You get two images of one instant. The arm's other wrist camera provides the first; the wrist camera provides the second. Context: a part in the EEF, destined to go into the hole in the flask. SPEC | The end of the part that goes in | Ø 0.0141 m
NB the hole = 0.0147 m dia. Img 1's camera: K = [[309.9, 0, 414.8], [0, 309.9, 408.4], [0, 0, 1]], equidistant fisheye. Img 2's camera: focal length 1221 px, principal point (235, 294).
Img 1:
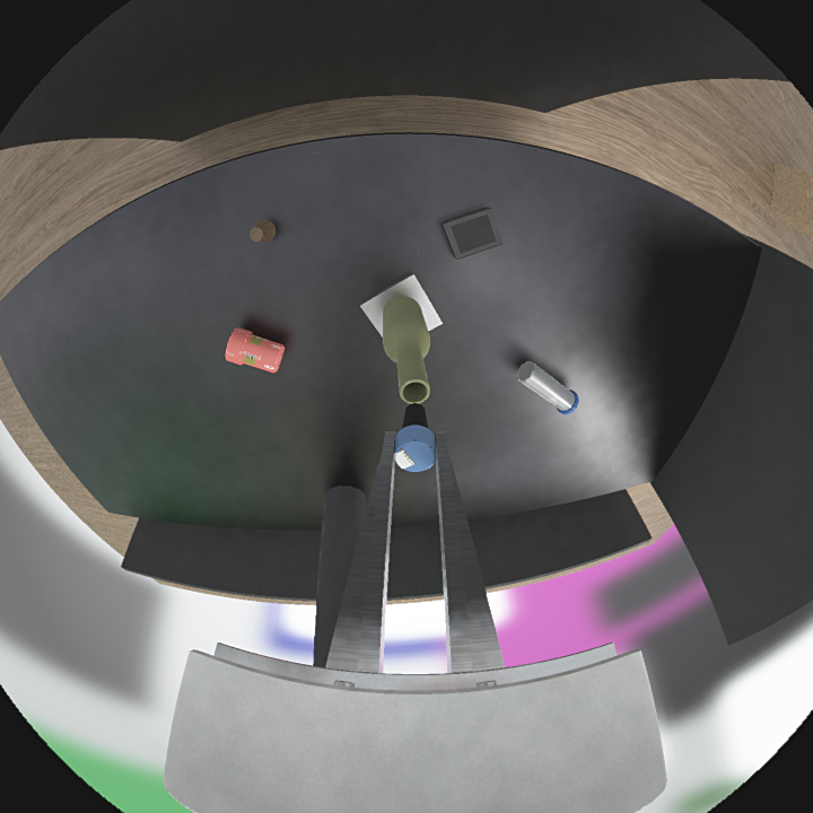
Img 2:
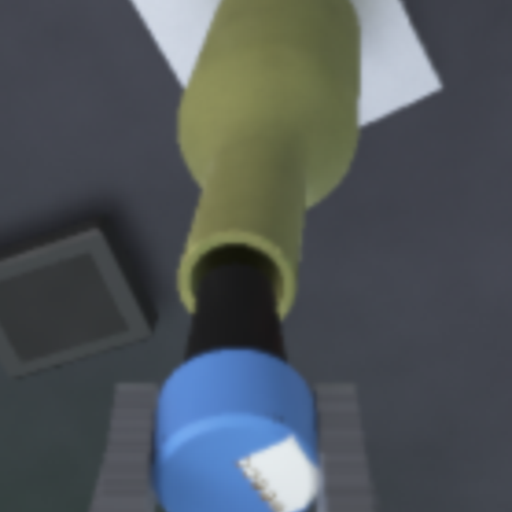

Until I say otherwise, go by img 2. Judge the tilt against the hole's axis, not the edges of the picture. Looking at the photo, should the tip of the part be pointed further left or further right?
It should be pointed further right.
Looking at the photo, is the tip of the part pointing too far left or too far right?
It's pointing too far left.
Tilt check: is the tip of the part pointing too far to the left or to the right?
left
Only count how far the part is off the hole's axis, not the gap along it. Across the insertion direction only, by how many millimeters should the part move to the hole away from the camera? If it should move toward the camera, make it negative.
+4.8 mm
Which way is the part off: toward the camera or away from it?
Toward the camera, 4.8 mm.
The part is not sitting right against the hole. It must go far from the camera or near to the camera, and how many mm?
Far from the camera, by 4.8 mm.
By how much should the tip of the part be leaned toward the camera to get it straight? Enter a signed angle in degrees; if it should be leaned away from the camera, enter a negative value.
-4°
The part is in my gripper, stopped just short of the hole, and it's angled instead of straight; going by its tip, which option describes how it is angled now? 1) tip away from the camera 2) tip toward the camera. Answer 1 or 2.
2
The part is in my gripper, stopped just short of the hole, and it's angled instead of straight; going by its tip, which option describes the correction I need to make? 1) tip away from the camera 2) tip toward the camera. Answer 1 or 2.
1
